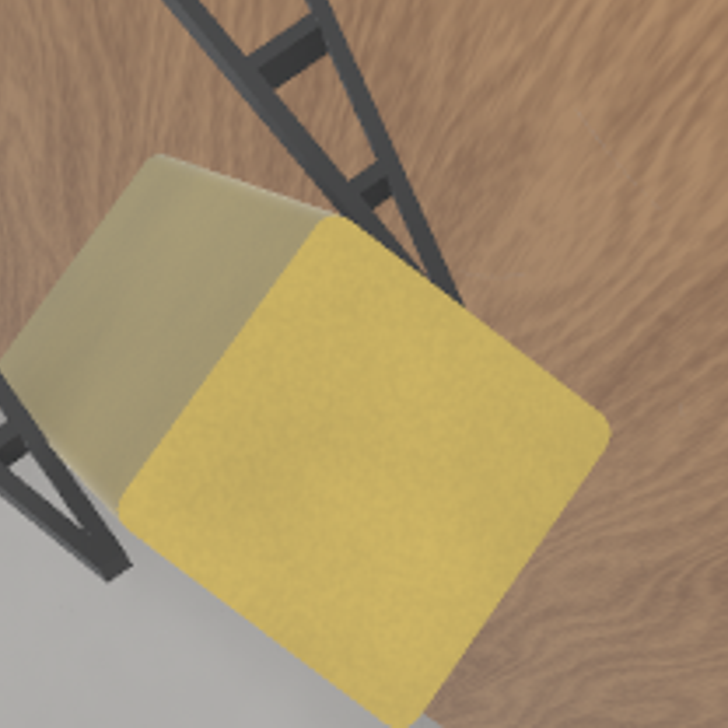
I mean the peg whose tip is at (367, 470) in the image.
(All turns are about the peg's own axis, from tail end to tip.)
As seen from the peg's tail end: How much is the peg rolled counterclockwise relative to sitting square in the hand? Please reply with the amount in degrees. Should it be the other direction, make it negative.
-19
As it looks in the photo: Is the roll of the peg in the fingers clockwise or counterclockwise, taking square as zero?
Counterclockwise
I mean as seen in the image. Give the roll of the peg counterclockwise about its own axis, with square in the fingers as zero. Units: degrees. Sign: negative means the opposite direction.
19
